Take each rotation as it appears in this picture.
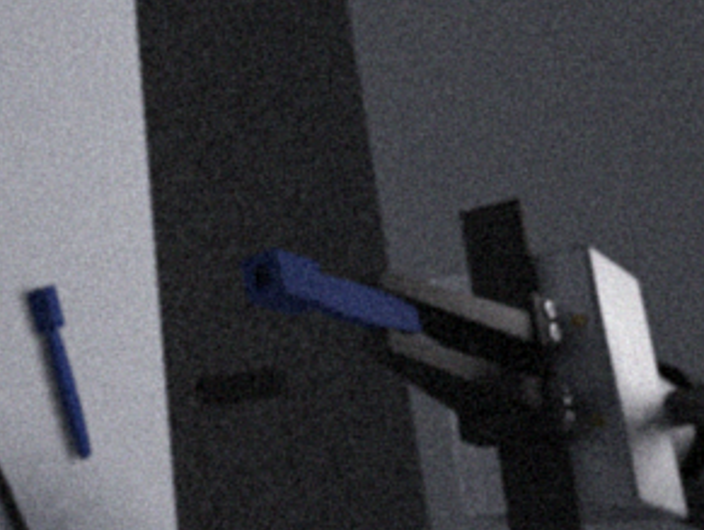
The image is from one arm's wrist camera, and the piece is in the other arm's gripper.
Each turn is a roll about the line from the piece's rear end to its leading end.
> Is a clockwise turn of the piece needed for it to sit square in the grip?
Yes
